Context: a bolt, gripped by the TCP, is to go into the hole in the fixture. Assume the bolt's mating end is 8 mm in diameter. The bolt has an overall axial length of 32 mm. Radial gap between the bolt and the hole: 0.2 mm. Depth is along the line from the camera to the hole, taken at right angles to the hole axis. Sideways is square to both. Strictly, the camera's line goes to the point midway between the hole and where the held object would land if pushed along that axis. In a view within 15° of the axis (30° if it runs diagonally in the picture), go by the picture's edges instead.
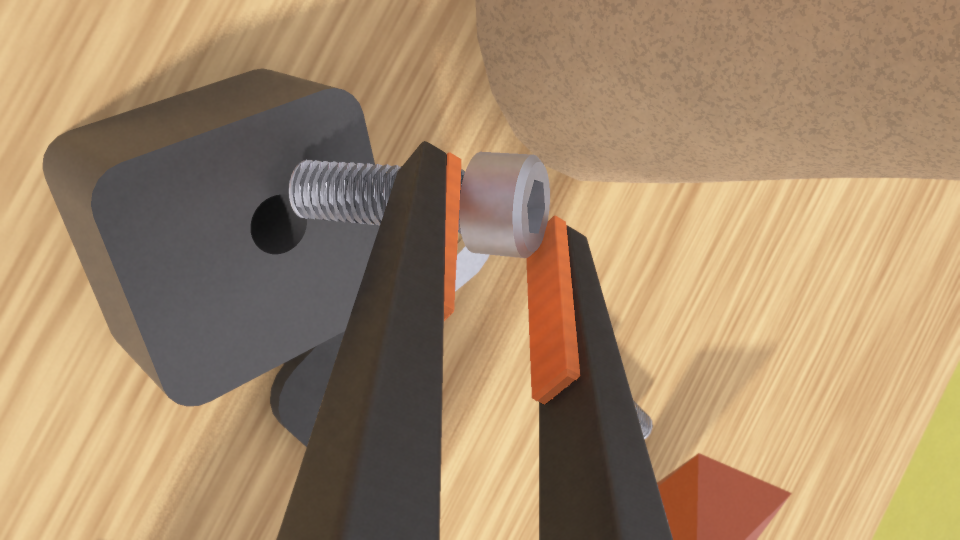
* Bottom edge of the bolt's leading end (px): (298, 216)
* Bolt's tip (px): (304, 189)

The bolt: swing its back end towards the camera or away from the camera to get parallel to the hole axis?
Towards

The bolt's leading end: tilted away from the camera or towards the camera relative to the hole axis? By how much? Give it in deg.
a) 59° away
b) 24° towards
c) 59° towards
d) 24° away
b
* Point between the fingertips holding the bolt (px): (495, 201)
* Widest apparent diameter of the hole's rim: 62 px
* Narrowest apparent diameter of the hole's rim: 54 px
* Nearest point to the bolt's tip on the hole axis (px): (286, 228)

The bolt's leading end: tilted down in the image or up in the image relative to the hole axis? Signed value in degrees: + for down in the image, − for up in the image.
19

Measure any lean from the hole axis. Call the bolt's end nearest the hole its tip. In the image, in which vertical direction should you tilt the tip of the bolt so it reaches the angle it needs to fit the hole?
Up
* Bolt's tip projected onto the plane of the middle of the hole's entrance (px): (297, 185)
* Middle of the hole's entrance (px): (279, 224)
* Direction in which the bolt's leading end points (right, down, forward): [-0.93, -0.10, 0.36]
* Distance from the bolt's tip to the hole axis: 0.0057 m
